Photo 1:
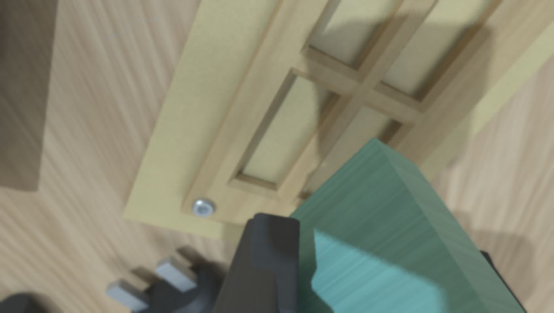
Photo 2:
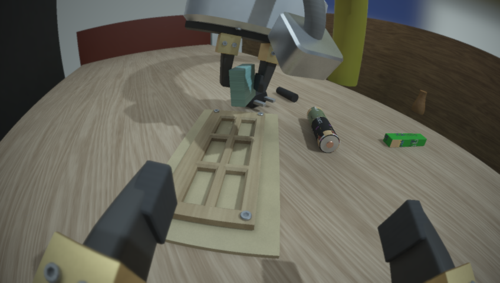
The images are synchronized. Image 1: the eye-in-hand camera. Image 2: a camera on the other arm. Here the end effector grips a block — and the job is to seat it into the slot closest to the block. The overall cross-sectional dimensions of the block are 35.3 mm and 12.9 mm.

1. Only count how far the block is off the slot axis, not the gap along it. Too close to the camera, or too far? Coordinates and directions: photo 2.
Too close.
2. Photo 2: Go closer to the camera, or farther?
Farther.
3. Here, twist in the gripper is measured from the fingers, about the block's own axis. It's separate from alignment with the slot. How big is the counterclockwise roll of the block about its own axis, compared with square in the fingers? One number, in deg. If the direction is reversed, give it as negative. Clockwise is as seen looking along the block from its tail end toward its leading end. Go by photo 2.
-29
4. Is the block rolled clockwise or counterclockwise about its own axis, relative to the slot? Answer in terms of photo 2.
clockwise
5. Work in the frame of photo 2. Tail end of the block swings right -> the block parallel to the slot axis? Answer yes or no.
yes
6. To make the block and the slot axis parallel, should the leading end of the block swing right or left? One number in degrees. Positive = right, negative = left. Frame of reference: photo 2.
-4
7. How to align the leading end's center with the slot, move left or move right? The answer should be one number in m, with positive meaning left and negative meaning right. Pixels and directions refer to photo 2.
-0.0029
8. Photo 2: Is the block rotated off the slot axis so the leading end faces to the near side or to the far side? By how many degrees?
near side, 3°
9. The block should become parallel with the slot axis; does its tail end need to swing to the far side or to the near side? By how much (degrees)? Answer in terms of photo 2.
near side, 3°
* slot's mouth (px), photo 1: (285, 143)
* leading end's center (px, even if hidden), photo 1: (329, 206)
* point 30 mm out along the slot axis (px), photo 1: (306, 223)
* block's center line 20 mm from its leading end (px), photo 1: (365, 298)
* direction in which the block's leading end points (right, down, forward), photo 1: [-0.18, -0.64, 0.75]
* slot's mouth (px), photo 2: (246, 125)
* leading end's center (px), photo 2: (244, 100)
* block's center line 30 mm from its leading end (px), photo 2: (242, 69)
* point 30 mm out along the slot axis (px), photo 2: (247, 98)
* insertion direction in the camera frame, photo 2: [-0.04, 0.85, 0.52]
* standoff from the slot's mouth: 0.0295 m
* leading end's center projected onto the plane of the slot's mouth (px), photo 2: (243, 128)
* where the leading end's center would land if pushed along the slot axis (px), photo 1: (302, 130)
